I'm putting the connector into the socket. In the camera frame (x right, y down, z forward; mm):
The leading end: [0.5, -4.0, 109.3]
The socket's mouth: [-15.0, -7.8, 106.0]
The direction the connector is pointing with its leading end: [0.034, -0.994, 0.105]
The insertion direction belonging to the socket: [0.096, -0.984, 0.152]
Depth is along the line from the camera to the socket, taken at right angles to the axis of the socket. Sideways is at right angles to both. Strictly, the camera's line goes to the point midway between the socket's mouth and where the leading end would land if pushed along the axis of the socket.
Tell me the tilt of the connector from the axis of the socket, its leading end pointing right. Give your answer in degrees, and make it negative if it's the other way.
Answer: -4

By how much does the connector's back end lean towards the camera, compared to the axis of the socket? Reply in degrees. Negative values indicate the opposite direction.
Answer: -2

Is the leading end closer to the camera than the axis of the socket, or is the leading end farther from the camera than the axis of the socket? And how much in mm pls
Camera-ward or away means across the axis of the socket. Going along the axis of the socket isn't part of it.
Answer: 2 mm farther

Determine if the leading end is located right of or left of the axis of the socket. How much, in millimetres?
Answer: 16 mm right
